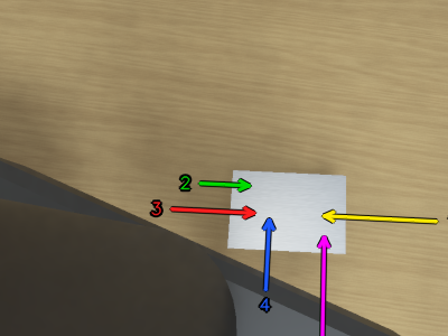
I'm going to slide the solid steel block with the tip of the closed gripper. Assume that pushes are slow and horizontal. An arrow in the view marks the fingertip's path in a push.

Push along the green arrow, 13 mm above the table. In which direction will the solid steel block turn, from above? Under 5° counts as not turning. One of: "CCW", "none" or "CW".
CW
